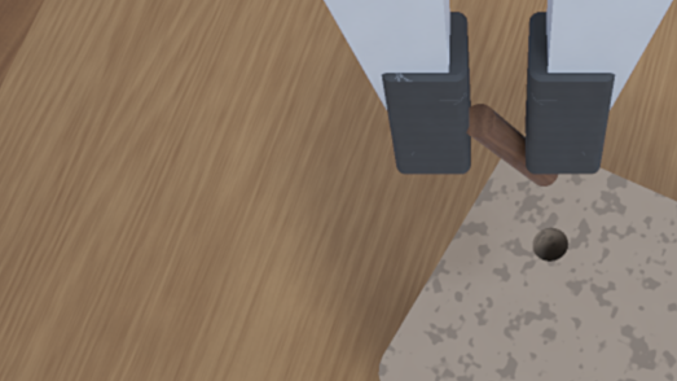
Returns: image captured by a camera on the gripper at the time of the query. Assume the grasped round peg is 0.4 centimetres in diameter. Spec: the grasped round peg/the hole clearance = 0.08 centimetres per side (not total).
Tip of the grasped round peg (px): [544, 172]
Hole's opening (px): [550, 244]
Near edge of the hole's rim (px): [554, 260]
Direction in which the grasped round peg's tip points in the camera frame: [0.31, 0.26, 0.91]
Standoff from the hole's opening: 25.3 mm
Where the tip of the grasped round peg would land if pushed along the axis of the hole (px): [562, 242]
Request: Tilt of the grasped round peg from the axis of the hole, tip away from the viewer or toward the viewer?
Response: Away
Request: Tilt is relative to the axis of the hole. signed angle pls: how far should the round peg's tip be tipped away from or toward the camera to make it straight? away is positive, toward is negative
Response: -9°
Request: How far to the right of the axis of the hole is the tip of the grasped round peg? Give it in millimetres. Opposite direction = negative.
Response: +1.8
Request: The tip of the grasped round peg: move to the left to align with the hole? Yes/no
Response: Yes
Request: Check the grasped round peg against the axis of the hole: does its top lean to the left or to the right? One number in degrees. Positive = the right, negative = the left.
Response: -13
